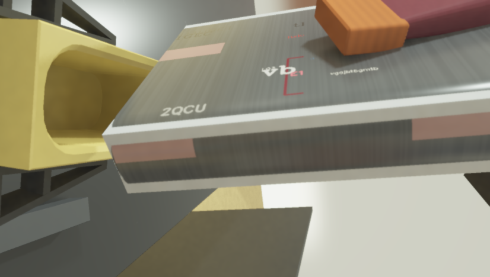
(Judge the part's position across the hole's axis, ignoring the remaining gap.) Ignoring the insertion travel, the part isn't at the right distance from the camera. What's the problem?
It's too close to the camera.

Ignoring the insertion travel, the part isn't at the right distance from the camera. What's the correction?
Move it farther from the camera.

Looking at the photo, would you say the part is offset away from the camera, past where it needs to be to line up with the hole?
No

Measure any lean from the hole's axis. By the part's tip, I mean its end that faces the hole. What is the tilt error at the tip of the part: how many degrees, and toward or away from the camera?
3° toward the camera

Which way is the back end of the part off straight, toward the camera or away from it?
Away from the camera, by 3°.

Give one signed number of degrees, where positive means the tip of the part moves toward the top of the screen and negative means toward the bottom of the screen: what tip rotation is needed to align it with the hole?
11

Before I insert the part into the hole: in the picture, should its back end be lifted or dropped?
Dropped

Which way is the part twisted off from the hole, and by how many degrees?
Counterclockwise, 32°

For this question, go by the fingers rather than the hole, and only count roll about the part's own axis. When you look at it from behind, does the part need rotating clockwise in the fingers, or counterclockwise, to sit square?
counterclockwise

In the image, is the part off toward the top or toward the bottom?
Top

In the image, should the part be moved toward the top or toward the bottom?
Bottom
